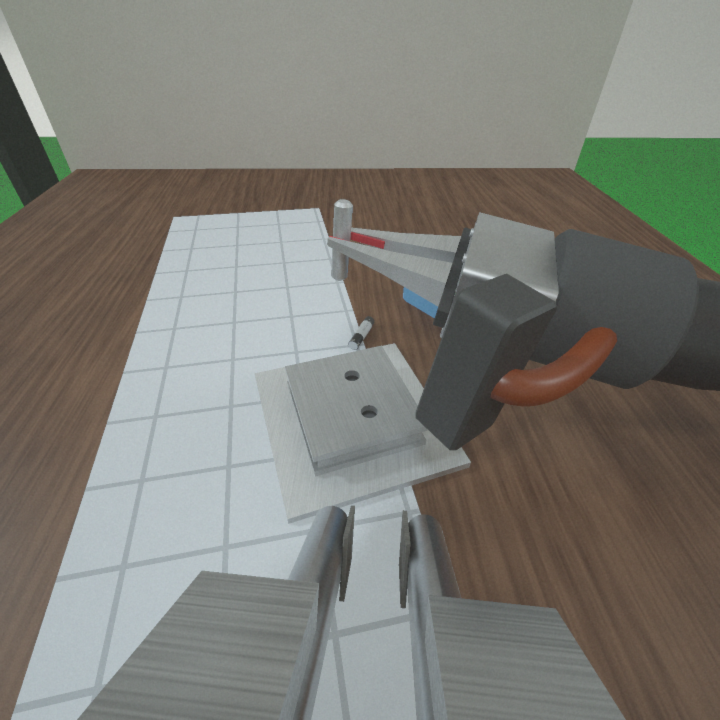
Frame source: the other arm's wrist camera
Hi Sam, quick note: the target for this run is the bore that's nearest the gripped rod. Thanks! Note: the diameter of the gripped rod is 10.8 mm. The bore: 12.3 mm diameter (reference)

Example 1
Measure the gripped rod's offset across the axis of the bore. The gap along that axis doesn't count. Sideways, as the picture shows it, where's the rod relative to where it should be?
Too far left
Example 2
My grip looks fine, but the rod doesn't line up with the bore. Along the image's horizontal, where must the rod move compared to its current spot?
To the right of it.
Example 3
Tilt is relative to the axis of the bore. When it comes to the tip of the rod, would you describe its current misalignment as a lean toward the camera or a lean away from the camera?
Toward
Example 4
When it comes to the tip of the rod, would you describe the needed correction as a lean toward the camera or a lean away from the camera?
Away
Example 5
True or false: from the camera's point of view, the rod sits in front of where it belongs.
False
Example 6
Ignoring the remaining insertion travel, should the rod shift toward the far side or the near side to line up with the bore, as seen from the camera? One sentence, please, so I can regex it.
It should shift toward the near side.
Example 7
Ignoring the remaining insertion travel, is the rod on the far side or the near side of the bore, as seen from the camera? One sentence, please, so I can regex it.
It is on the far side.
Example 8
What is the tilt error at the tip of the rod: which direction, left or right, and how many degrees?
Left, 4.1°
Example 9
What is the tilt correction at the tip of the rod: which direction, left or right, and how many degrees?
Right, 4.1°
